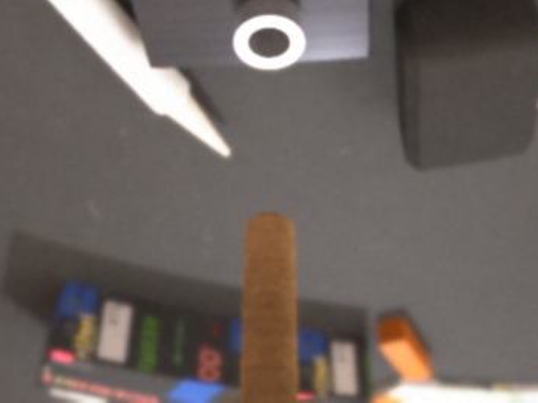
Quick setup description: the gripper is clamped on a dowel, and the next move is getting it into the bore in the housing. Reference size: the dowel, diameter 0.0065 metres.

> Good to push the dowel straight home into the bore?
Yes. It's lined up and straight, so guide it straight in.

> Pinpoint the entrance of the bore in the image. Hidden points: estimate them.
(269, 43)

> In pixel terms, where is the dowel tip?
(269, 221)

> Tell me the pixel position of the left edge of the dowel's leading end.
(251, 221)

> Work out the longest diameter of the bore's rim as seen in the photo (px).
46

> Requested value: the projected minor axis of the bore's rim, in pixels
34

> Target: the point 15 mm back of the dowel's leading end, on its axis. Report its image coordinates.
(269, 322)

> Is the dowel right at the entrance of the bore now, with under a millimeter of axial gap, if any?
no

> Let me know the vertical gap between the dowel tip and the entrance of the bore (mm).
36.6

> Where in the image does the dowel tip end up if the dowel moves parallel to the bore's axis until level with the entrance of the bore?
(269, 41)

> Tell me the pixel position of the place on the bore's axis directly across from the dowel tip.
(269, 223)

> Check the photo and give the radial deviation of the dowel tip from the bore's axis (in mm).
0.3
